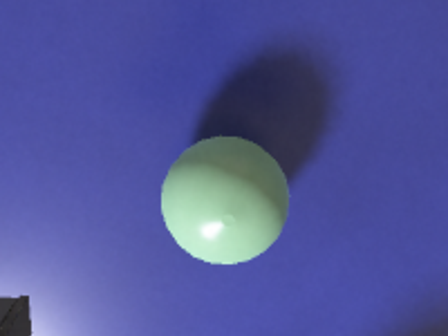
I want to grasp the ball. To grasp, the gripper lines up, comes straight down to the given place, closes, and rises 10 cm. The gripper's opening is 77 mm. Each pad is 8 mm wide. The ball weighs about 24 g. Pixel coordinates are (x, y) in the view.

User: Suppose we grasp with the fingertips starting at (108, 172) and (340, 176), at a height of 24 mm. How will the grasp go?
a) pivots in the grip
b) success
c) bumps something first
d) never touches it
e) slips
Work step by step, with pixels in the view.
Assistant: Way in: clear.
The fingers overlap it by 18 mm from their tips.
Width at the pads: 39 mm
Once gripped, the pads press on it about 20° from head-on.
Weight: about 24 g
Center of mass: (225, 200), 9 mm horizontally from the middle of where it's gripped
The pads can hold that.
Answer: b
